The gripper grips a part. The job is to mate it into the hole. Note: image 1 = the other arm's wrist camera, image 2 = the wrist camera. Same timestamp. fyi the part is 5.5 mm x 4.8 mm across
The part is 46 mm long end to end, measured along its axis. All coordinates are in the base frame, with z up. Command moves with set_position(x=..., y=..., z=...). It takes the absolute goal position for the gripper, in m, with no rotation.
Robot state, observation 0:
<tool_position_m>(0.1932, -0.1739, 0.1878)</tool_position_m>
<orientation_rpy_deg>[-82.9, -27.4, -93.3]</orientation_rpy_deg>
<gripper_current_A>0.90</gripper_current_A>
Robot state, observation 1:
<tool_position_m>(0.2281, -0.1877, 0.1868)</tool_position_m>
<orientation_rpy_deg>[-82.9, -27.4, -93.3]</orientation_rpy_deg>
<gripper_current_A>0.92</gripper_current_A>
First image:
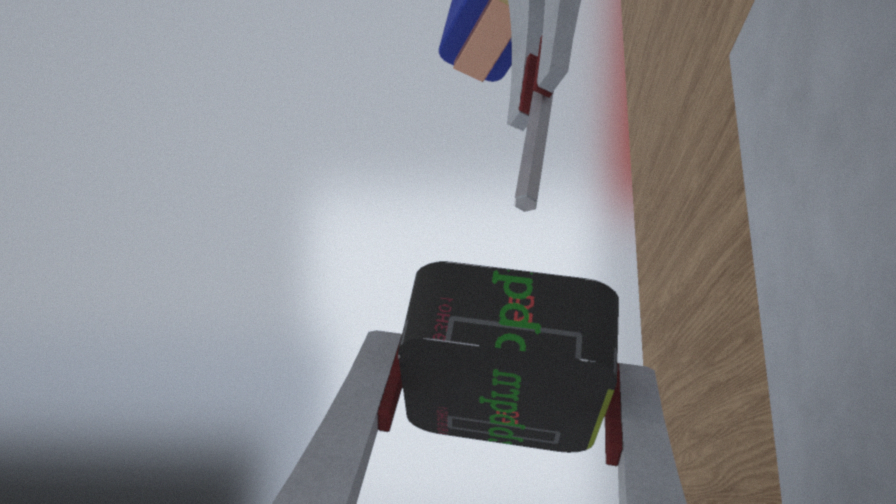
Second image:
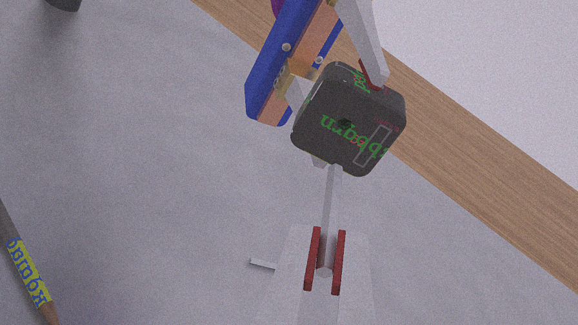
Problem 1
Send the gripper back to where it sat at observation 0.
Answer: set_position(x=0.1932, y=-0.1739, z=0.1878)
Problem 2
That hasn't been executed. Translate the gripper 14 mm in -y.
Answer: set_position(x=0.2281, y=-0.2017, z=0.1868)
